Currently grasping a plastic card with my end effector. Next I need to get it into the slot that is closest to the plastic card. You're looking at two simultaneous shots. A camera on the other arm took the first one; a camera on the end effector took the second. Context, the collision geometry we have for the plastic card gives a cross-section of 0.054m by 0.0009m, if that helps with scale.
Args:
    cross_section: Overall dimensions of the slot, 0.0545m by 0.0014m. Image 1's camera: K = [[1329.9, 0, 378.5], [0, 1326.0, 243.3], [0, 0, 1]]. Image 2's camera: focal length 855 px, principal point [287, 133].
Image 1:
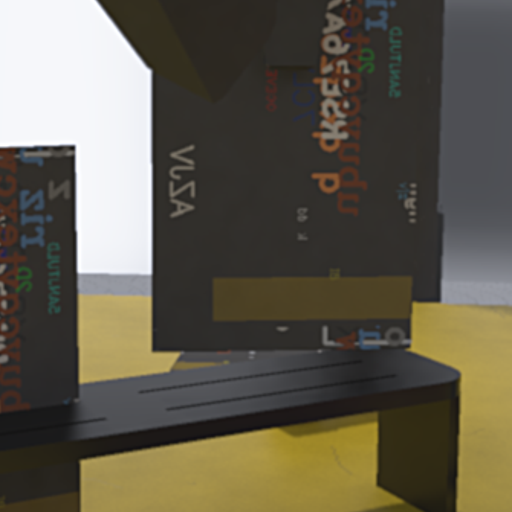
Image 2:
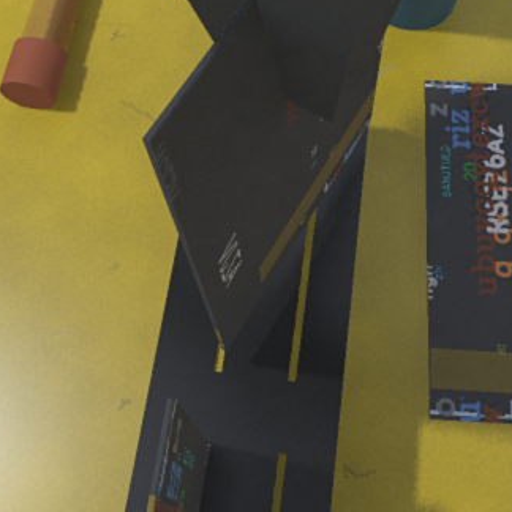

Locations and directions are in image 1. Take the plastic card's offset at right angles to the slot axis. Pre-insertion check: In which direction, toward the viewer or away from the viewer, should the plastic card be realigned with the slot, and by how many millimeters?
Toward the viewer, 1.3 mm
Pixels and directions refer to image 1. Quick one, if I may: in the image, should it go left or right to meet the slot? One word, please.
right
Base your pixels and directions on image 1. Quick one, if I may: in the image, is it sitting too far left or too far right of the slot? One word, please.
left
